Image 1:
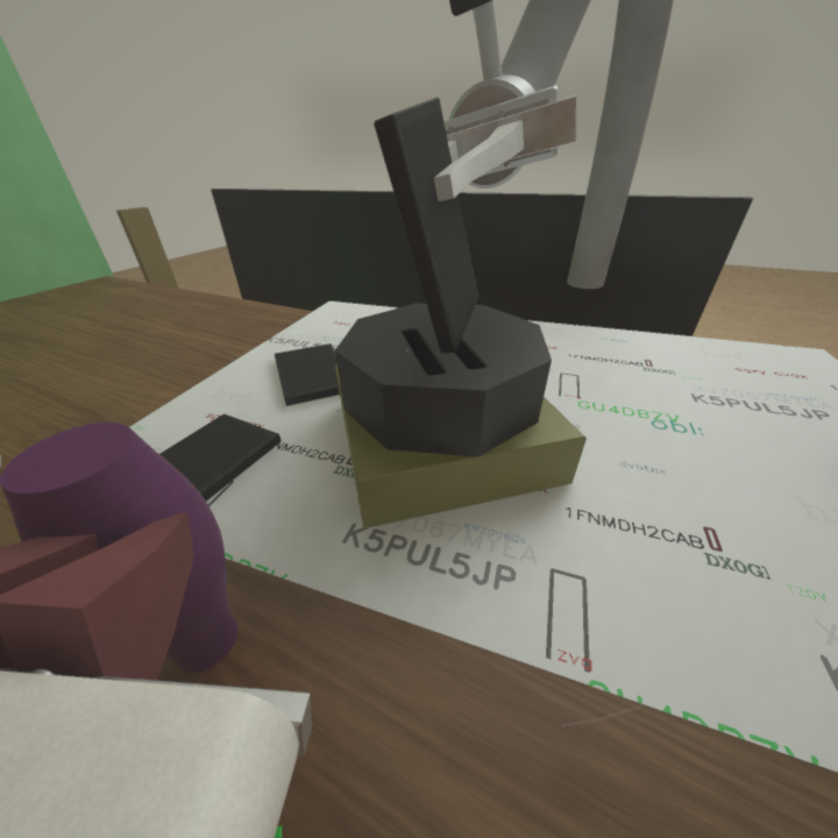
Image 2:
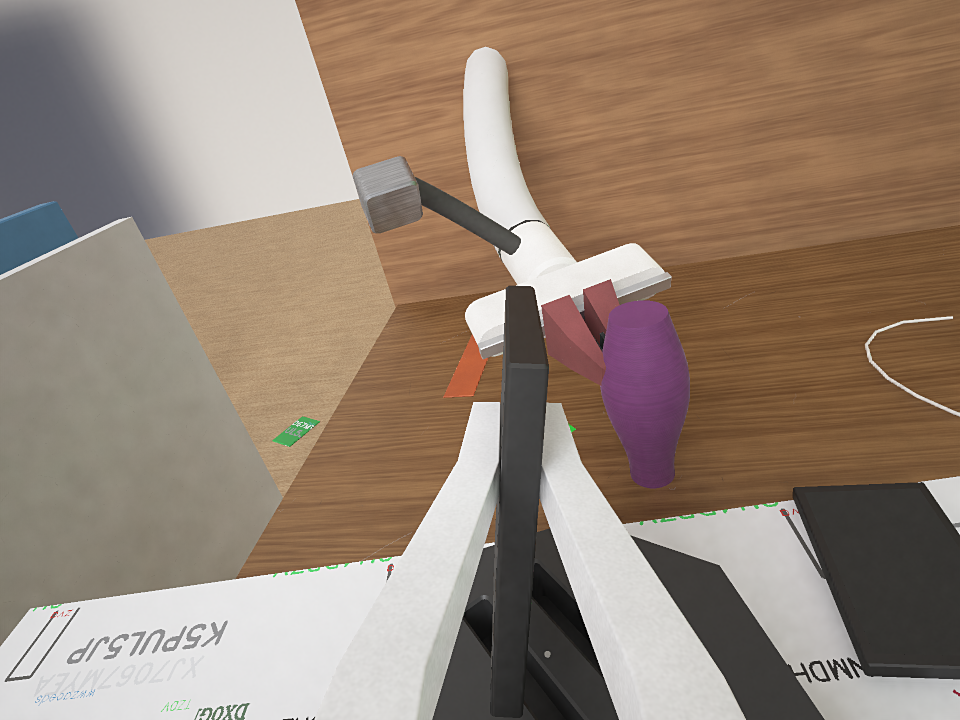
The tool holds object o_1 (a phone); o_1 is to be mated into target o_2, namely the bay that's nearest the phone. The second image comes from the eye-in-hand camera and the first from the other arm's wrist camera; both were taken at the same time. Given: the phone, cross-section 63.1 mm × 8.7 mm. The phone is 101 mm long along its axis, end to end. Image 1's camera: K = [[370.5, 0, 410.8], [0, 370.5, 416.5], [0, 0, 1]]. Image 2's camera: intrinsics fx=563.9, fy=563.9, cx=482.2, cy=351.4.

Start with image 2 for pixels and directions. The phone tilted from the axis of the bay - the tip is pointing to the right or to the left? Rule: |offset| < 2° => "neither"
left

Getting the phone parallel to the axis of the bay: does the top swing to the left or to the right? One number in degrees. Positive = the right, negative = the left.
-15.5

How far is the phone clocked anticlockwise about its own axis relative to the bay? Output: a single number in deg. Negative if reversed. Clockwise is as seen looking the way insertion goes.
-34.0

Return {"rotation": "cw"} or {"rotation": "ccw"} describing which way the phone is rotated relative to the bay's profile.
{"rotation": "cw"}

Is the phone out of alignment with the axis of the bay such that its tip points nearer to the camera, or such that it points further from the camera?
nearer

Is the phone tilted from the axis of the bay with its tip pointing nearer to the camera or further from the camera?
nearer

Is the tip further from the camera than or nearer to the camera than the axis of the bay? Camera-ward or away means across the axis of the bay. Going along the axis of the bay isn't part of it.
further

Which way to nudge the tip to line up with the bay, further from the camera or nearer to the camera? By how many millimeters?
nearer, 7.2 mm

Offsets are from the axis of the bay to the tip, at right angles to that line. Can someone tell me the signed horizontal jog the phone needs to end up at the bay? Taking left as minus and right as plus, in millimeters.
+1.1 mm

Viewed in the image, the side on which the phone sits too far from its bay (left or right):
Left

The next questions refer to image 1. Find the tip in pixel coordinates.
(461, 323)

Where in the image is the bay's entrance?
(458, 344)

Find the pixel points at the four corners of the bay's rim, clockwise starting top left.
(434, 326), (449, 324), (486, 366), (469, 369)

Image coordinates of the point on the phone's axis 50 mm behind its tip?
(440, 233)

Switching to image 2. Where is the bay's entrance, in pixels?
(525, 672)

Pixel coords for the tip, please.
(506, 622)

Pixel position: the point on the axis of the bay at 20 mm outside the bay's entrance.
(513, 634)

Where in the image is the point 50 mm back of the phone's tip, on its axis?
(513, 488)

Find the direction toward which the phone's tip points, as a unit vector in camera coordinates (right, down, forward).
[-0.03, 0.93, 0.36]

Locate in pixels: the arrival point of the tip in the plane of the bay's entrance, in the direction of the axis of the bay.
(515, 653)

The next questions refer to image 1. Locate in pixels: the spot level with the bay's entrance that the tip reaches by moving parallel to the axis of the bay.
(460, 349)

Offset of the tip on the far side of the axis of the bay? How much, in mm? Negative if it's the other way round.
-7.1

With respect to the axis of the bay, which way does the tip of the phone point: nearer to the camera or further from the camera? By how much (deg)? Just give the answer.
further, 6.1°

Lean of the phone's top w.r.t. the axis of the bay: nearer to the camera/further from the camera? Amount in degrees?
nearer, 6.1°
